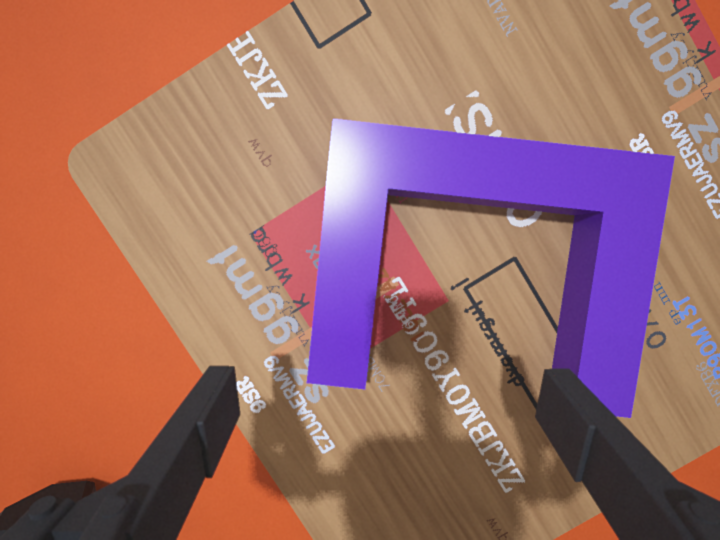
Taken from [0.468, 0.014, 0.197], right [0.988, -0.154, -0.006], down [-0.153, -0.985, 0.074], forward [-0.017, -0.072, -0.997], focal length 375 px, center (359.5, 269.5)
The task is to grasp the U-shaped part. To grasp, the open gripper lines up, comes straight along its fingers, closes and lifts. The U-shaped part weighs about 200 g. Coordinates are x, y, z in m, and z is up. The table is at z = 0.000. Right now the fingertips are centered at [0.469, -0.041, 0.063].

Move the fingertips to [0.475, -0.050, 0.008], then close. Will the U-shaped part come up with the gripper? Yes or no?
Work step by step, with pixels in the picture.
Open fingertips: [287, 363] and [502, 364]
Their height above the table: 0.008 m
Way in: clear.
The fingers overlap it by 0.016 m from their tips.
Width at the pads: 0.028 m
Once gripped, the pads press on it head-on.
Weight: about 200 g
Center of mass: [481, 243]
The pads can hold that.
Answer: Yes
